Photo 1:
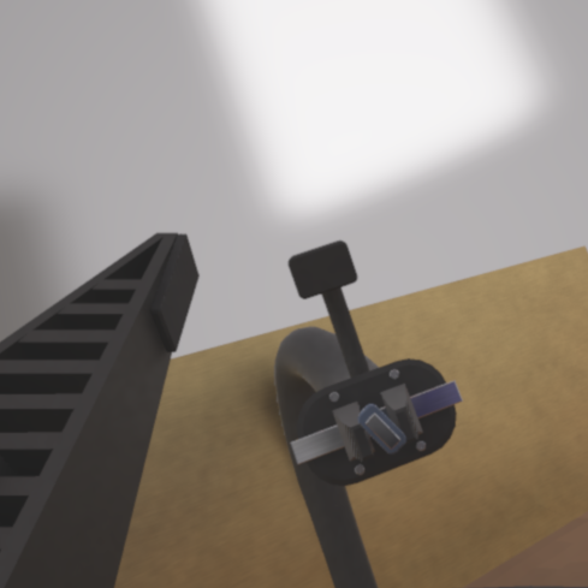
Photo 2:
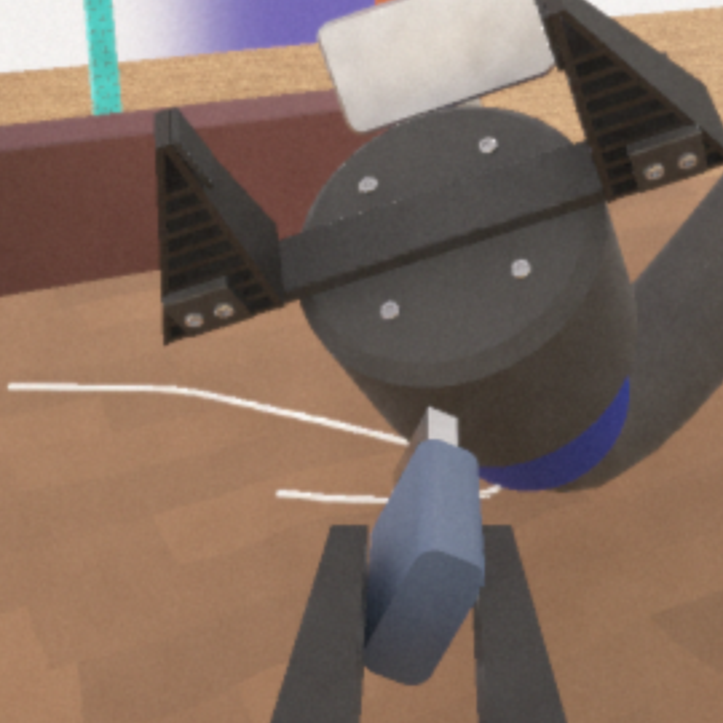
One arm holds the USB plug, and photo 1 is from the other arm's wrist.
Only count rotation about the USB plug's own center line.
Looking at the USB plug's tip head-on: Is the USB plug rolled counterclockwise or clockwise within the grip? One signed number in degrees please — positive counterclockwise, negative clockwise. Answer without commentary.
+25.0
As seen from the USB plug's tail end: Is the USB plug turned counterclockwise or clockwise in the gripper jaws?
Clockwise
